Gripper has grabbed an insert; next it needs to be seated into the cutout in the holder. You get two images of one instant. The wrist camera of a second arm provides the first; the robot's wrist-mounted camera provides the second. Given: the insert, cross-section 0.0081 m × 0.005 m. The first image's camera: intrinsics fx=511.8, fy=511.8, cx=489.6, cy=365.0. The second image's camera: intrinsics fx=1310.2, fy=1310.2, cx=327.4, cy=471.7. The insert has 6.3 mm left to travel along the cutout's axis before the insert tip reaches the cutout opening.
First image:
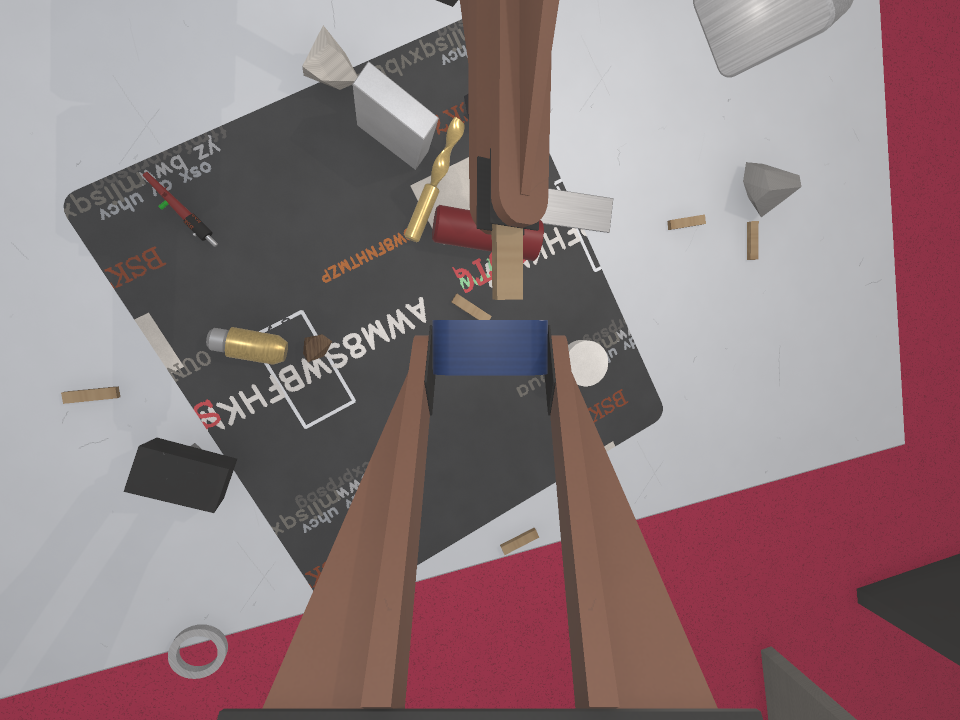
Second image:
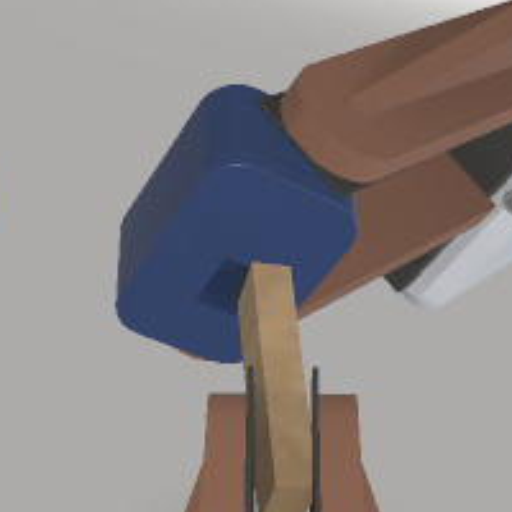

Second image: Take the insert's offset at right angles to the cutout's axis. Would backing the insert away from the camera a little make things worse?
No
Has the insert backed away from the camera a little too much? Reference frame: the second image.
No
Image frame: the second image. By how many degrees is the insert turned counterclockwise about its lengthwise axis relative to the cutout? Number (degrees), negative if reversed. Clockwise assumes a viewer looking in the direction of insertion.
17
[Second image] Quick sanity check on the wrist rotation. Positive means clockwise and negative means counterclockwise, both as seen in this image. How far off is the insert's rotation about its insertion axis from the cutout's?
-17°
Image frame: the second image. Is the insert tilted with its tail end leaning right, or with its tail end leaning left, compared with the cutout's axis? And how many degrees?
Right, 3 deg
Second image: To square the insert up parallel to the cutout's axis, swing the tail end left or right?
Left
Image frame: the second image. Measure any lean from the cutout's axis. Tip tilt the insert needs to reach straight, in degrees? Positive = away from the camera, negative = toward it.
+3°
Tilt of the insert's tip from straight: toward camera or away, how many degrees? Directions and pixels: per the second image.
Toward, 3°
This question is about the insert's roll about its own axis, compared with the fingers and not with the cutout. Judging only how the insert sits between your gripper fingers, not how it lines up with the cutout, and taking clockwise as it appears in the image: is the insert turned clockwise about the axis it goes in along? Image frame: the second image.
Yes
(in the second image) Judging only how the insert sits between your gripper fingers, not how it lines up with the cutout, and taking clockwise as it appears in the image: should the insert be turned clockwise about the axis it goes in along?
No
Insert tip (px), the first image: [507, 299]
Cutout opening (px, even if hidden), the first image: [481, 320]
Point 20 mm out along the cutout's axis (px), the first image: [481, 254]
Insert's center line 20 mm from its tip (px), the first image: [507, 232]
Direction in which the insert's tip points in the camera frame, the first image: [0.01, 0.99, 0.15]
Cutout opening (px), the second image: [230, 287]
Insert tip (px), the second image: [263, 285]
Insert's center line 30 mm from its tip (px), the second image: [284, 477]
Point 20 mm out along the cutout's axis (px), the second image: [231, 399]
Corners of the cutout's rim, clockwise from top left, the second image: [227, 257], [266, 274], [233, 315], [194, 300]
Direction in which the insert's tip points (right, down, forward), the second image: [-0.11, -0.83, 0.55]
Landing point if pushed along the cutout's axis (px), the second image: [262, 251]
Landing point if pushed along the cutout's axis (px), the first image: [507, 320]
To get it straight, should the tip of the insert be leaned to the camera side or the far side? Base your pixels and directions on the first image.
Lean it 4° to the camera side.
